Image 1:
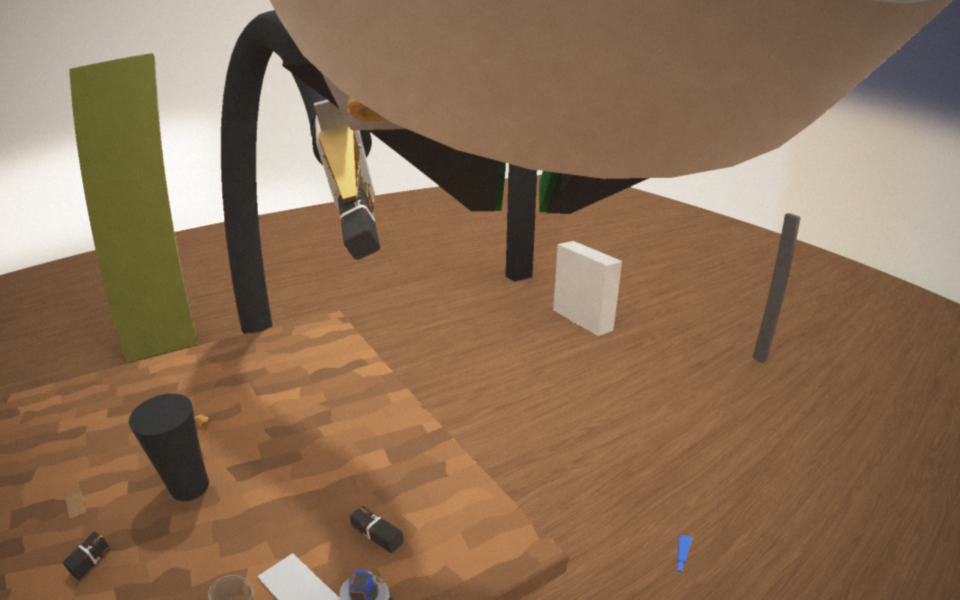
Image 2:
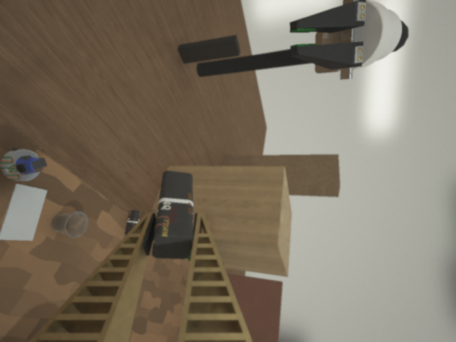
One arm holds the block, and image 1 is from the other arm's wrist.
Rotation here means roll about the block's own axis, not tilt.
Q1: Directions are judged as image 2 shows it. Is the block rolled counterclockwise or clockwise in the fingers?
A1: Clockwise
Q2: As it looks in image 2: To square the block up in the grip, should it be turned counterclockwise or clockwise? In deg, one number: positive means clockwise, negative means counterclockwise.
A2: -14
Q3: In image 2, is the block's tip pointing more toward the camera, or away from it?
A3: Away
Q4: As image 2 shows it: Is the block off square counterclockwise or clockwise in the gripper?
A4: Clockwise
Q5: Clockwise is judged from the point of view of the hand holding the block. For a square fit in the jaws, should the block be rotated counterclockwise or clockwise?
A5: Counterclockwise
